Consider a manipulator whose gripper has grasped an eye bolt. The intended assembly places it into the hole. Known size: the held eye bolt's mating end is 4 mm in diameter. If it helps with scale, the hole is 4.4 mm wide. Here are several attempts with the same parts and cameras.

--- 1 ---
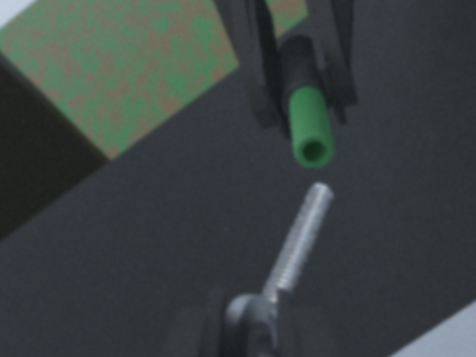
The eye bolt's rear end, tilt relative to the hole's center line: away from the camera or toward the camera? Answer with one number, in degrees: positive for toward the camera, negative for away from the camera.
-4
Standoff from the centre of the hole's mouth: 17.0 mm

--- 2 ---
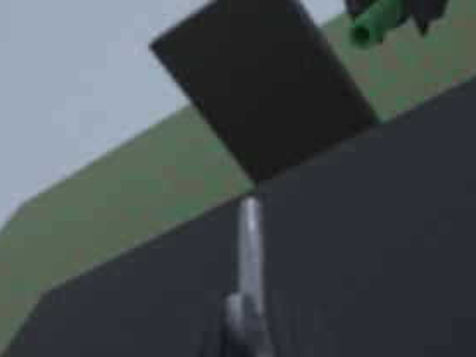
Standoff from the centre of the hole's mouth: 67.9 mm

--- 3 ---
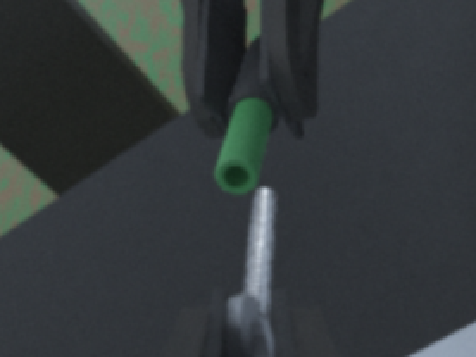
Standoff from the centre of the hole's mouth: 0.8 mm
